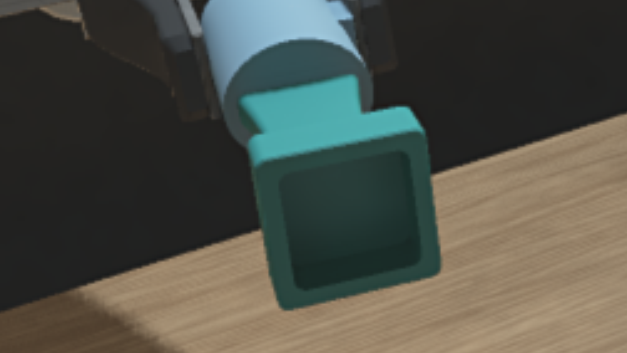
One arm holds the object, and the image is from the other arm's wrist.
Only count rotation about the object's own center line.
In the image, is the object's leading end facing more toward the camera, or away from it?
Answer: Toward
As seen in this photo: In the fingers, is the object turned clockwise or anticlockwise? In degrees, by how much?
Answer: Clockwise, 3 degrees
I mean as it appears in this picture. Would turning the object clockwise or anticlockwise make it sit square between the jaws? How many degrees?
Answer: Anticlockwise, 3 degrees
